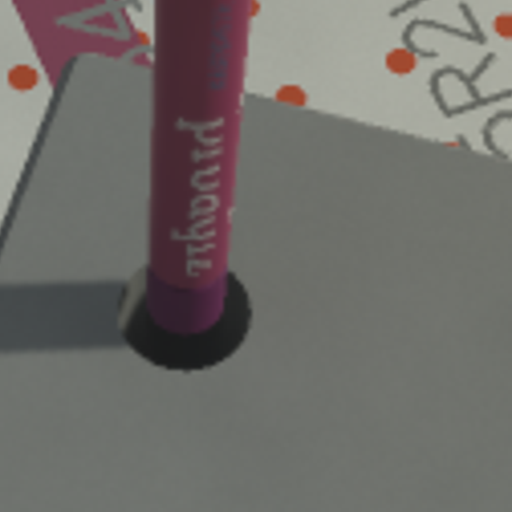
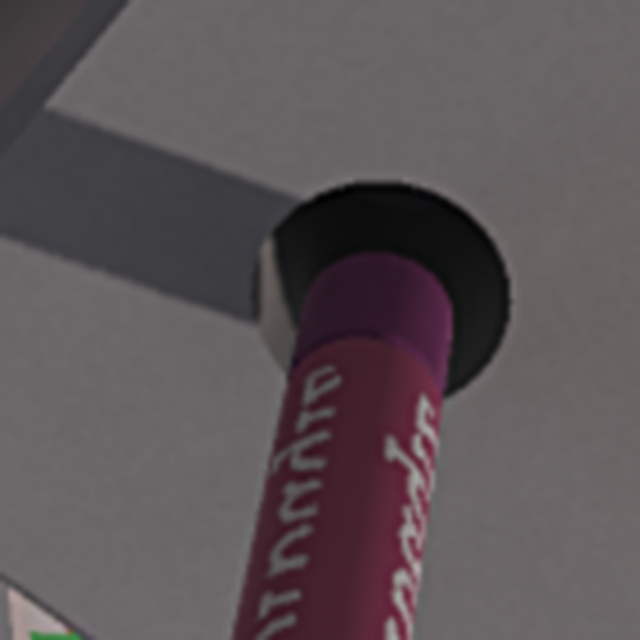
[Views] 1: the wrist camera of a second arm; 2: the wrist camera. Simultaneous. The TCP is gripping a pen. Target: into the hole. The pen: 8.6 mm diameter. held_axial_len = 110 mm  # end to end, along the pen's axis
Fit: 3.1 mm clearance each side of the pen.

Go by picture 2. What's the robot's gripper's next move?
It's lined up and straight, so push it straight in.
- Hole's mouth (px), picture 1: [184, 311]
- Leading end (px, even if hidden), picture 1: [184, 304]
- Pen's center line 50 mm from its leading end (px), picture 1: [201, 30]
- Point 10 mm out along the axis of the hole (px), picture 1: [187, 265]
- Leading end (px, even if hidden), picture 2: [378, 312]
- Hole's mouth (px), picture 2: [380, 299]
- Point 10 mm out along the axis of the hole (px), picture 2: [365, 385]
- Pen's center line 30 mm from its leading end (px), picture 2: [328, 600]
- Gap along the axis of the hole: 1.6 mm
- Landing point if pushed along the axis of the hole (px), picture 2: [380, 299]
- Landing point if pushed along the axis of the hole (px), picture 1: [184, 311]
